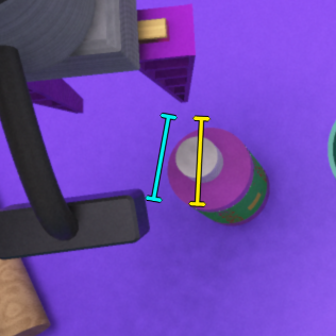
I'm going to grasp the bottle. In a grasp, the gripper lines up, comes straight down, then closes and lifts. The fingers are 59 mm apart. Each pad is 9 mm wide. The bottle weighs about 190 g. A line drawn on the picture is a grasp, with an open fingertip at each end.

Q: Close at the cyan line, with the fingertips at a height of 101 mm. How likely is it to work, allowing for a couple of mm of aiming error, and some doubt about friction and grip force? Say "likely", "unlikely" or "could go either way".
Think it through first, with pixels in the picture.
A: Open fingertips: (153, 198) and (168, 116)
Way in: clear.
Between the pads: nothing. They close 10 mm to the side of it.
Answer: unlikely
